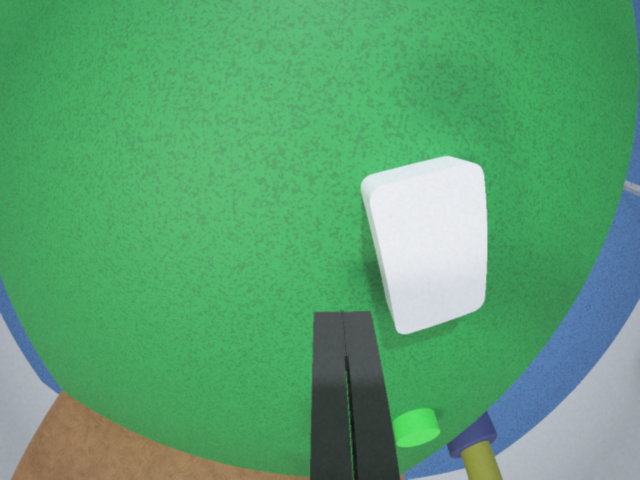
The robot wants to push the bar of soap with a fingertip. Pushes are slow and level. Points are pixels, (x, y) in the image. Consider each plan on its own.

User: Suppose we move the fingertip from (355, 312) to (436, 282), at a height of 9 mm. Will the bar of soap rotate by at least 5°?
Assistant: Yes.

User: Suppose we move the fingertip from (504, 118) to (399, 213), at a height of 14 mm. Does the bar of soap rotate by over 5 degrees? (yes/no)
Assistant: yes

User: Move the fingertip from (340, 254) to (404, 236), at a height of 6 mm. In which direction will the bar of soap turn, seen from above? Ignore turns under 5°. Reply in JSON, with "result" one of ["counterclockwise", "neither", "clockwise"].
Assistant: {"result": "clockwise"}
